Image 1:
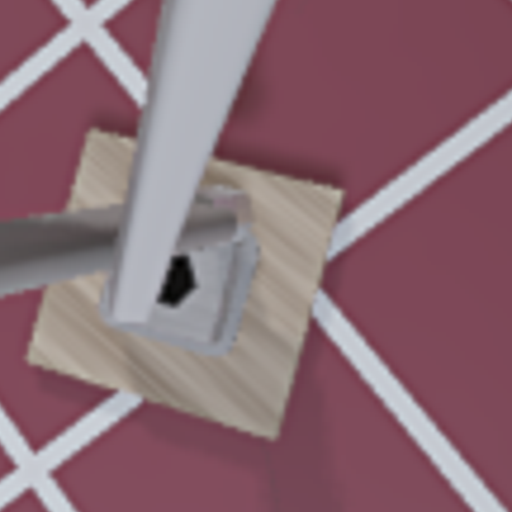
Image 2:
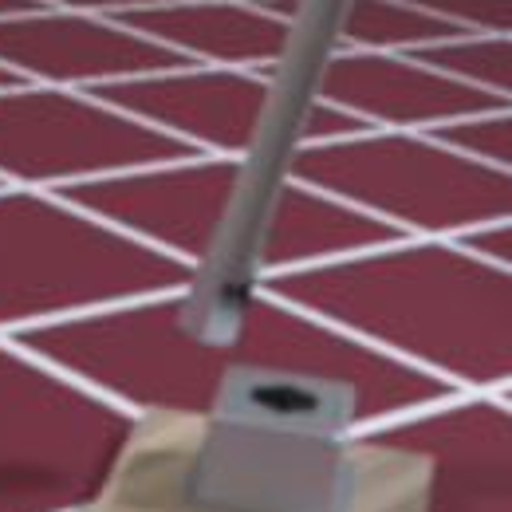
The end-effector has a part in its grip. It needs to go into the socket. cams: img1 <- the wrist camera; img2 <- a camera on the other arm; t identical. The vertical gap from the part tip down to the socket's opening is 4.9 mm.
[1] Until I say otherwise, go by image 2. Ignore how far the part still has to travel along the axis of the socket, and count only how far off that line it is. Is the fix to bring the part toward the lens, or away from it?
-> Toward the lens, 8.0 mm.
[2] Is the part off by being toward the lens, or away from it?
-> Away from the lens, 8.0 mm.
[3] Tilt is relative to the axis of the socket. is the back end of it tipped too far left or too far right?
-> right
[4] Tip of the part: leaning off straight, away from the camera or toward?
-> Away
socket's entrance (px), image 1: (166, 277)
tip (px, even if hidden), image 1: (229, 213)
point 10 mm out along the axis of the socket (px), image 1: (155, 275)
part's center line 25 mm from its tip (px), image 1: (153, 228)
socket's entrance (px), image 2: (284, 398)
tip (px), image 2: (207, 325)
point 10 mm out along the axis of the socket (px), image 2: (296, 321)
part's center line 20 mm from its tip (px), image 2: (256, 192)
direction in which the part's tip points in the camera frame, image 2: [-0.28, 0.68, 0.67]
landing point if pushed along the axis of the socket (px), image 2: (202, 362)
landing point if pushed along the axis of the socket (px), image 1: (233, 216)
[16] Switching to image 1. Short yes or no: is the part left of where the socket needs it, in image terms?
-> No
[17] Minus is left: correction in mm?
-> -10.0 mm
